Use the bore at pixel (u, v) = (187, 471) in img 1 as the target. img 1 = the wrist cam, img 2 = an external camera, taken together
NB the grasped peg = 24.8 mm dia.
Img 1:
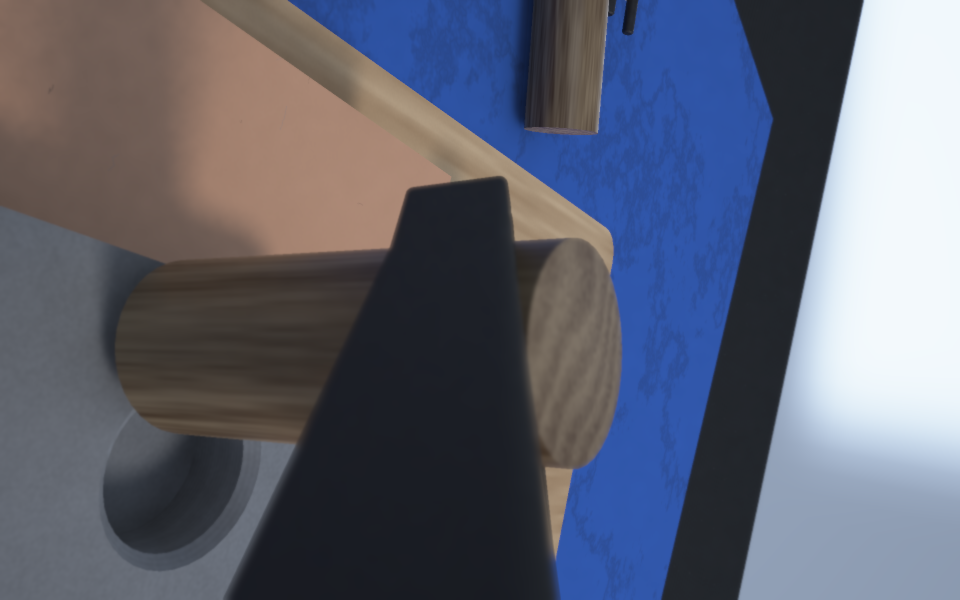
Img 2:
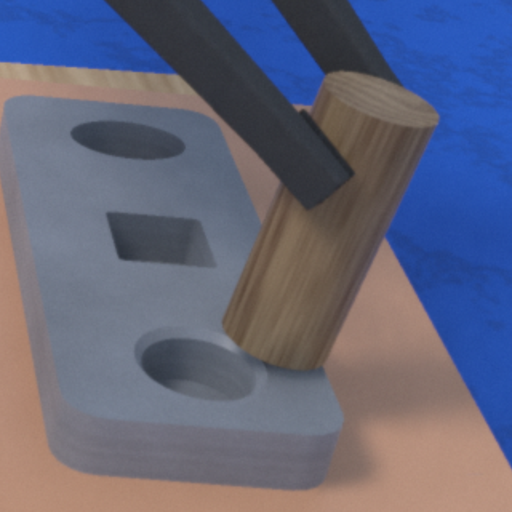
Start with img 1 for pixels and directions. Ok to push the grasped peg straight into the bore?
No. Swing the grasped peg's back end 7.7 degrees toward the bottom of the picture, pivoting on its tip. Shift the grasped peg 17 mm toward the bottom of the picture and 10 mm away from the viewer. Then guide it straight in.
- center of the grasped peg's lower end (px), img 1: (189, 346)
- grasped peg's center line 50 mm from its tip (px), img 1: (494, 351)
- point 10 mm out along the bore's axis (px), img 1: (234, 486)
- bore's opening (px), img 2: (200, 362)
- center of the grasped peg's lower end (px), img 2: (274, 338)
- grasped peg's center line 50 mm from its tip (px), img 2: (361, 143)
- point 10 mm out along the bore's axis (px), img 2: (210, 324)
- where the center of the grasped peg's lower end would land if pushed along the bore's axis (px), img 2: (271, 348)
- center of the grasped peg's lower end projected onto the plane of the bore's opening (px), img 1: (177, 343)
